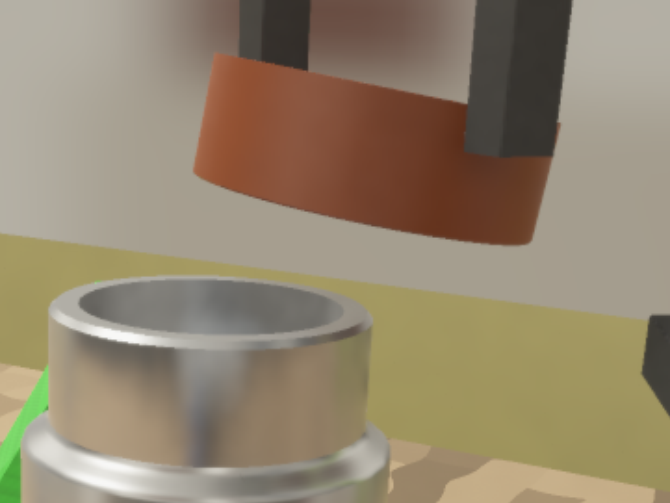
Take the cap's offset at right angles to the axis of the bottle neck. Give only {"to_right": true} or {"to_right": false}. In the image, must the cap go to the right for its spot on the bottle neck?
{"to_right": false}
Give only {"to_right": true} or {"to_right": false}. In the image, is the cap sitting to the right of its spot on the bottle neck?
{"to_right": true}
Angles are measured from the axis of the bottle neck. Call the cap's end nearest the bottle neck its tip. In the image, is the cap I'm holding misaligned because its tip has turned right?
No
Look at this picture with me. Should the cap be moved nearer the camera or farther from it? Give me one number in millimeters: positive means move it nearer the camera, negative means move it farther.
+14 mm
